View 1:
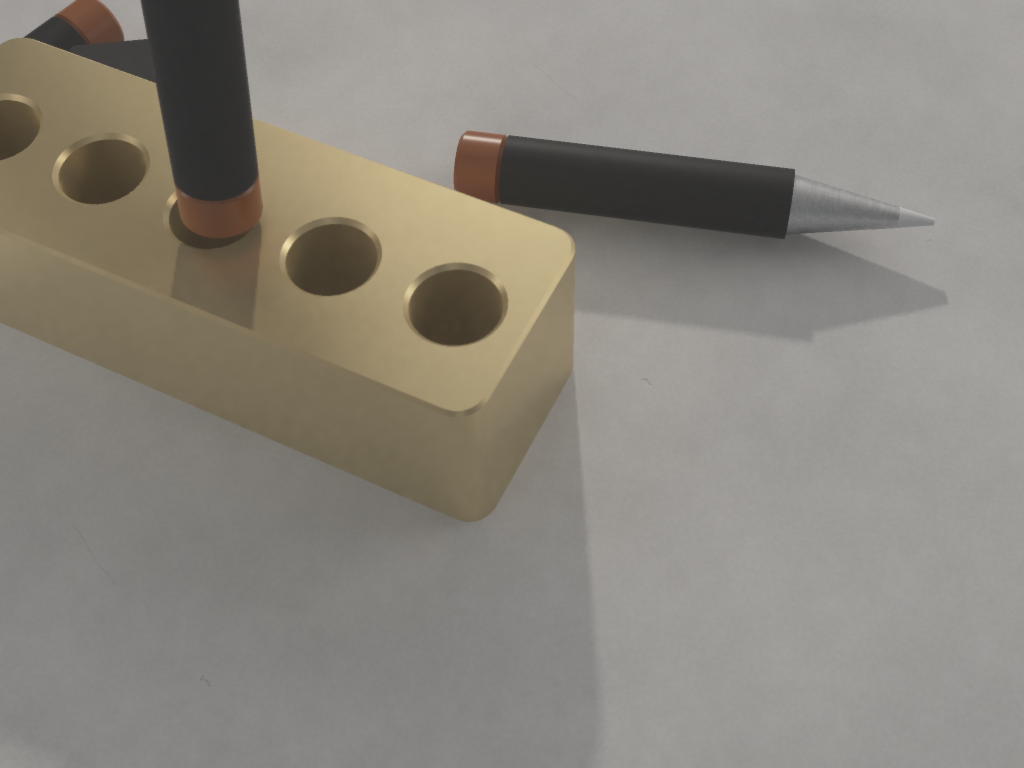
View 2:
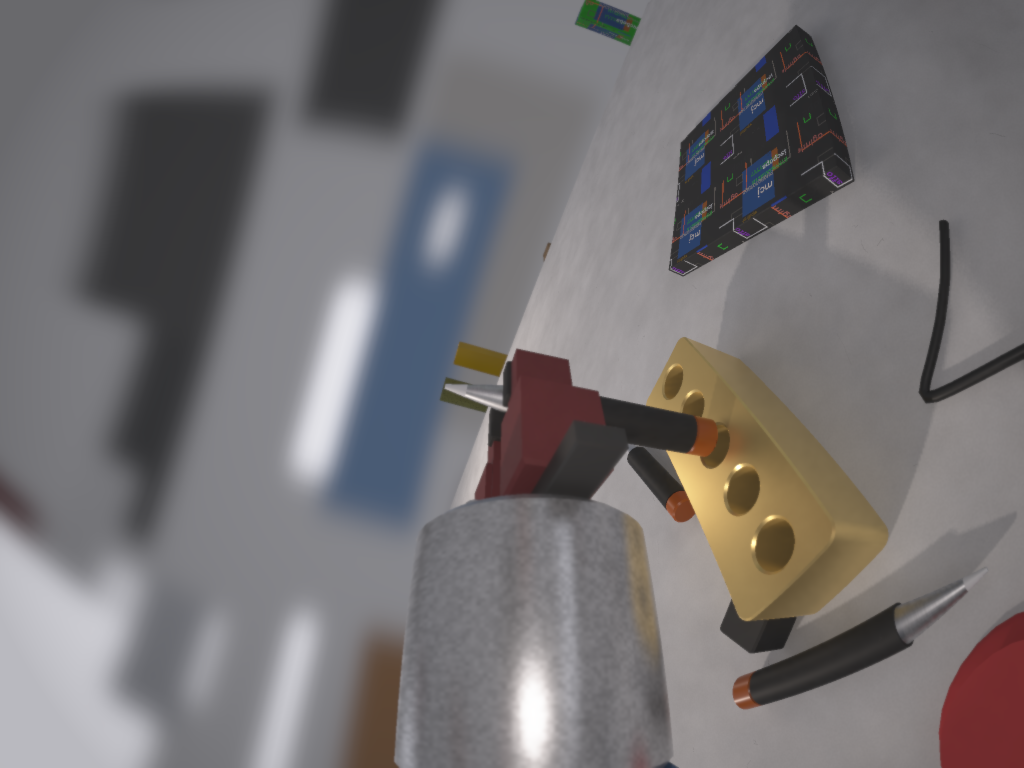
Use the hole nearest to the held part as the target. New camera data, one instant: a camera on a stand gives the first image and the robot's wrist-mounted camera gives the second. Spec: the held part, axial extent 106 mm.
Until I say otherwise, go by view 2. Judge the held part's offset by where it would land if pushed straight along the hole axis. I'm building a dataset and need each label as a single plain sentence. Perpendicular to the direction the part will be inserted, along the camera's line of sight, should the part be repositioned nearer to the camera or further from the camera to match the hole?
It should be repositioned nearer to the camera.
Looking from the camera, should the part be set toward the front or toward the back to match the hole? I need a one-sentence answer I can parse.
It should be set toward the front.
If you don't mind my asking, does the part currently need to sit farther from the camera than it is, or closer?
closer
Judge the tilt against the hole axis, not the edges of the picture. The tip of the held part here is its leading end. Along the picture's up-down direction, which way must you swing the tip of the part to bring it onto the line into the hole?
Downward
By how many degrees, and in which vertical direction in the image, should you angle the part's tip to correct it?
4° down
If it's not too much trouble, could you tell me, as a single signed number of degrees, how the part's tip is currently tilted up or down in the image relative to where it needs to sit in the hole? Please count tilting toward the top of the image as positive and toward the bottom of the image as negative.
+4°
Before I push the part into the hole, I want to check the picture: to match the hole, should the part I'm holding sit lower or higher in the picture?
lower
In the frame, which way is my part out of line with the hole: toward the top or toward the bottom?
top
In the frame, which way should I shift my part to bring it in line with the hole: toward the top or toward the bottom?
bottom
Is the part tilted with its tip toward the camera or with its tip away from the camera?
It's tilted 5° with its tip toward the camera.
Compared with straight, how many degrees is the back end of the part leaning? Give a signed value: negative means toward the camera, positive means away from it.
+5°
